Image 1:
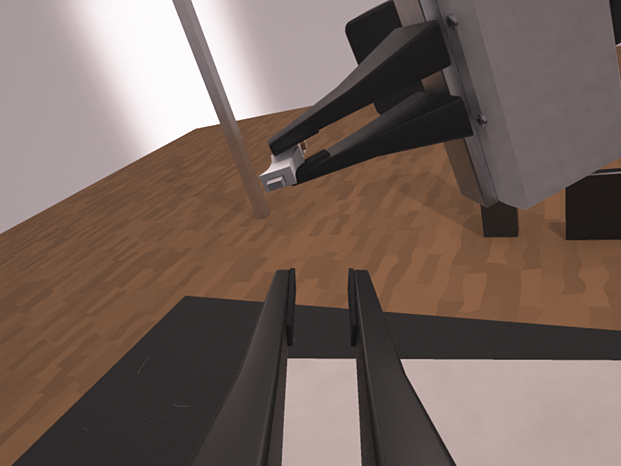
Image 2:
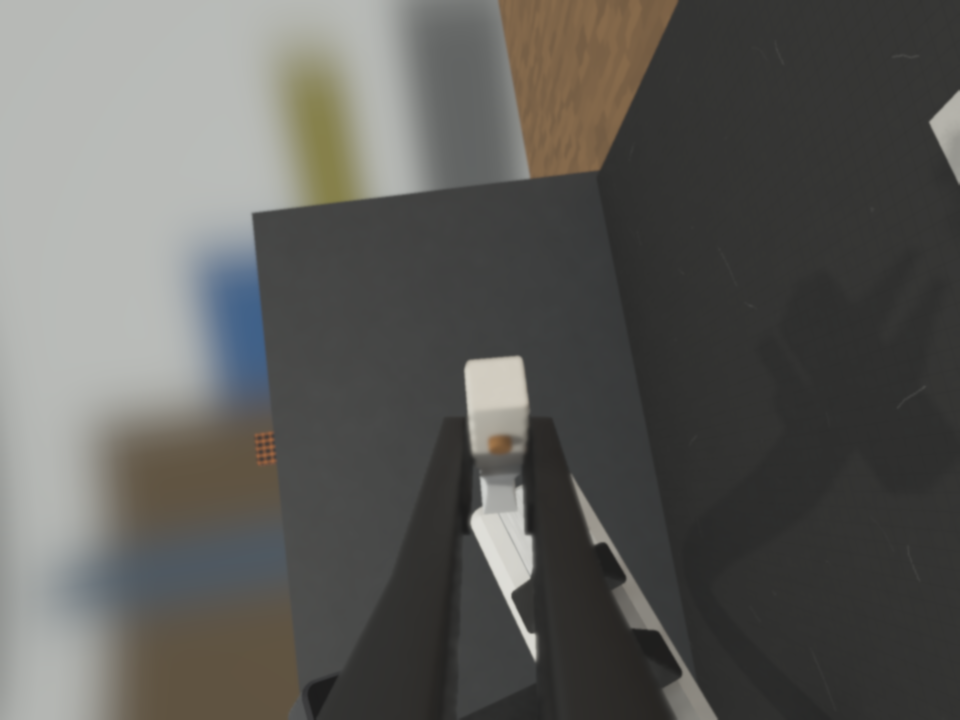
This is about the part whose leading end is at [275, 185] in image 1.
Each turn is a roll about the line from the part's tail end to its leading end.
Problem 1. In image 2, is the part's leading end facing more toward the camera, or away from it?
Away
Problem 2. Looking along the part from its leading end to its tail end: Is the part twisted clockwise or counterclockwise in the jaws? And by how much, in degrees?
6° clockwise
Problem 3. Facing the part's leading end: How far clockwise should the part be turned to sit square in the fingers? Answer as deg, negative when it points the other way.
-6
